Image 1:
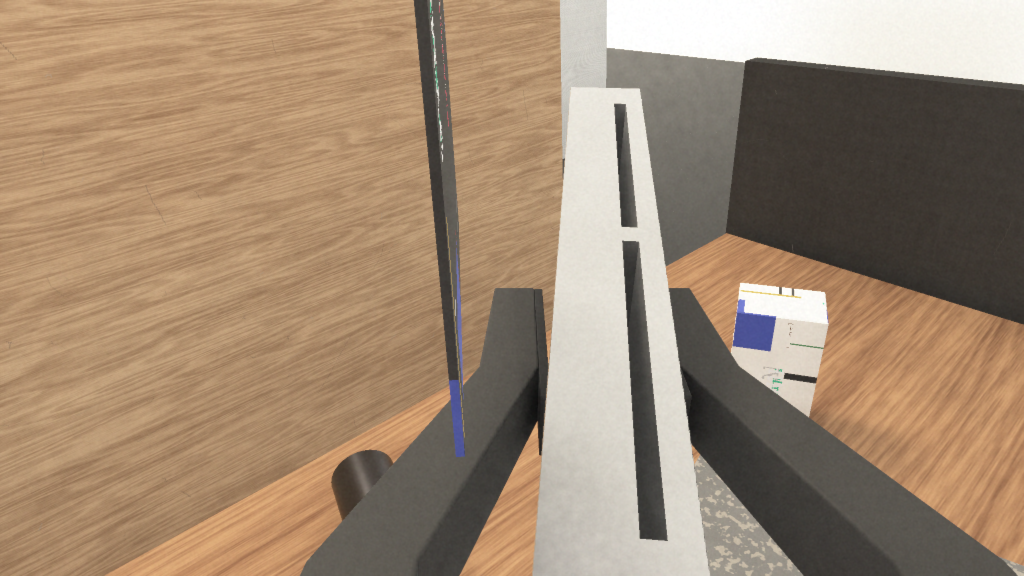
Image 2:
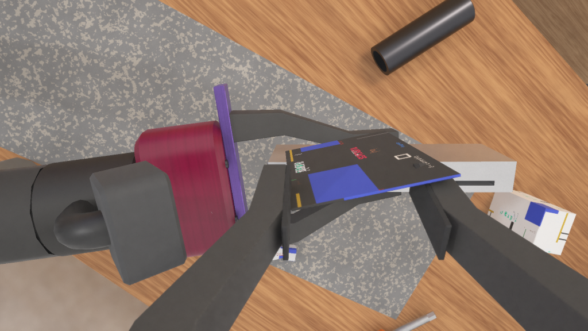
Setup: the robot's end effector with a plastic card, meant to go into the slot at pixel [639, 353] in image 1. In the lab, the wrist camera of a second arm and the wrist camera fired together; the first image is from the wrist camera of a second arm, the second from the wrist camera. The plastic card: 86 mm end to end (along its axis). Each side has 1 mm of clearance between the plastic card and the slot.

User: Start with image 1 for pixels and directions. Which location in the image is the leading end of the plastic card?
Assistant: (457,311)

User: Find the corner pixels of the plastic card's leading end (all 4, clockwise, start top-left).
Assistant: (453,227), (458,227), (464,447), (456,448)

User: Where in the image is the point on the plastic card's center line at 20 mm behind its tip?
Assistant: (447,172)

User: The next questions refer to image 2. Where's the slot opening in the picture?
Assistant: (333,183)

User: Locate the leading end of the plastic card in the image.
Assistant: (335,141)

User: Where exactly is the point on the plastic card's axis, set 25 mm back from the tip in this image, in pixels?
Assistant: (343,151)

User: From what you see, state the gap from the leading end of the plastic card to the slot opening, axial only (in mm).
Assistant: 5.4

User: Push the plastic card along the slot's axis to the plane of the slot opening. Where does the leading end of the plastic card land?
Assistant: (334,139)

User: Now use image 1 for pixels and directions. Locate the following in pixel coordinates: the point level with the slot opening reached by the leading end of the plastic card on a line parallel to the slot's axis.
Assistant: (460,340)

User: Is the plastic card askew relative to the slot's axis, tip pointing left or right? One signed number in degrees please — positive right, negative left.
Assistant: 0.7

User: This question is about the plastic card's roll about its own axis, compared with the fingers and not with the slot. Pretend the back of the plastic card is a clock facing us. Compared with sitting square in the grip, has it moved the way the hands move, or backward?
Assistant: It has moved backward, 10.4°.

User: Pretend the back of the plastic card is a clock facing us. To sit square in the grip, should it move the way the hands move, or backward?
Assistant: It should move the way the hands move, 10.4°.

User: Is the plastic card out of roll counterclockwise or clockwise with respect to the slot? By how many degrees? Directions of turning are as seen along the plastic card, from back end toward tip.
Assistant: 10.4 deg counterclockwise

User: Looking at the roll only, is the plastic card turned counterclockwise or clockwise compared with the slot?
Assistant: Counterclockwise

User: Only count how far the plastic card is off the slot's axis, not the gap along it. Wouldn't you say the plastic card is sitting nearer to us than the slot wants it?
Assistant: No

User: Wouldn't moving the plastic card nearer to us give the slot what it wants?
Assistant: Yes

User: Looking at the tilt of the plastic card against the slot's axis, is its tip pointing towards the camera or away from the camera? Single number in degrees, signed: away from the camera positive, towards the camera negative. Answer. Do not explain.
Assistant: -5.9
